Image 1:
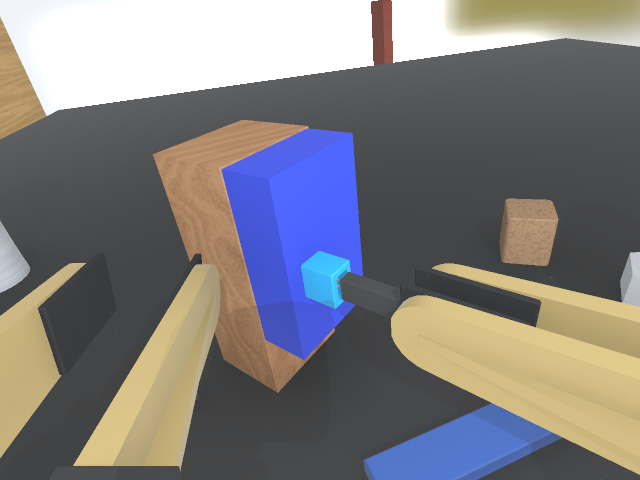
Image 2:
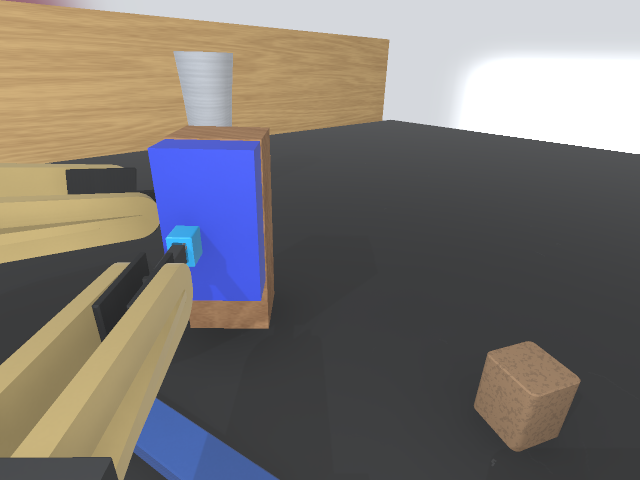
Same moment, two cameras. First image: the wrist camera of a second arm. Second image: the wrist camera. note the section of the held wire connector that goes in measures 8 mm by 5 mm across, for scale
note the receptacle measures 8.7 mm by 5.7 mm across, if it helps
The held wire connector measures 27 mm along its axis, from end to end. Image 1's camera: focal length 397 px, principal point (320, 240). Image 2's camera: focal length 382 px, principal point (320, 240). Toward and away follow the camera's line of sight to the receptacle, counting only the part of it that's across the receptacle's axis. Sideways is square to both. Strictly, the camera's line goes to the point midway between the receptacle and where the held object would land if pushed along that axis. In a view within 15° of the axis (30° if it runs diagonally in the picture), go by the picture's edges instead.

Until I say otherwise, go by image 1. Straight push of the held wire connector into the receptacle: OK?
Yes. It's lined up and straight, so guide it straight in.
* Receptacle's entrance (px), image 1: (343, 284)
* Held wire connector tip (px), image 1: (345, 285)
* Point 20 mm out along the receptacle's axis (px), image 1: (401, 306)
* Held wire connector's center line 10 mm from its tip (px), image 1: (373, 295)
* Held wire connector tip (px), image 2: (179, 253)
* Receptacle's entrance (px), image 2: (180, 252)
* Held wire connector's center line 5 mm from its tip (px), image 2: (175, 259)
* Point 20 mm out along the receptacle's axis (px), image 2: (161, 279)
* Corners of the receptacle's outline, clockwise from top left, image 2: (171, 242), (186, 242), (189, 262), (174, 262)
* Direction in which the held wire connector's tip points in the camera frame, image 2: [-0.02, -0.42, 0.91]
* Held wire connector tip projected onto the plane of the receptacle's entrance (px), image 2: (180, 252)
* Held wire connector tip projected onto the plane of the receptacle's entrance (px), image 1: (343, 284)
